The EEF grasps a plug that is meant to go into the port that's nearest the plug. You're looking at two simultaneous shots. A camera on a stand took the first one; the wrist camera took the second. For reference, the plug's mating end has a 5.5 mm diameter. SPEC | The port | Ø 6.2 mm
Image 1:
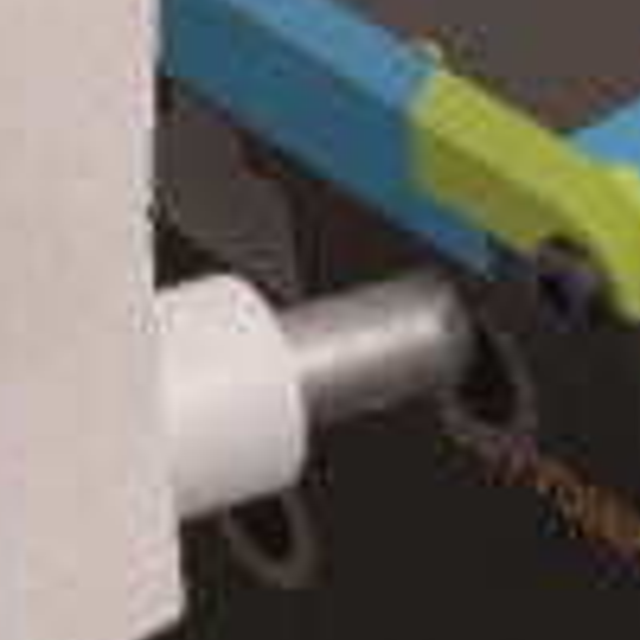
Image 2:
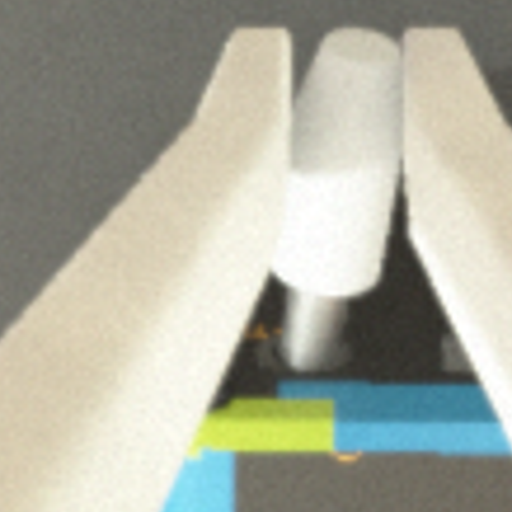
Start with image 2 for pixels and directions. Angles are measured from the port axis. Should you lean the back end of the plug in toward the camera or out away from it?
away
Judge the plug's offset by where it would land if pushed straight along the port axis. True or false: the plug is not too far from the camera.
True
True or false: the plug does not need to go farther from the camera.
False
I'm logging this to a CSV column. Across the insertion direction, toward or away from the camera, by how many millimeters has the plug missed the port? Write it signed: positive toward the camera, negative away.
2.7
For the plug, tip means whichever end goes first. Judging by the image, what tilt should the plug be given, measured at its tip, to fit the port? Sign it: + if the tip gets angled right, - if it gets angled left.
8°
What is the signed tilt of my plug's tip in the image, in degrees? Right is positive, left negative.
-8°
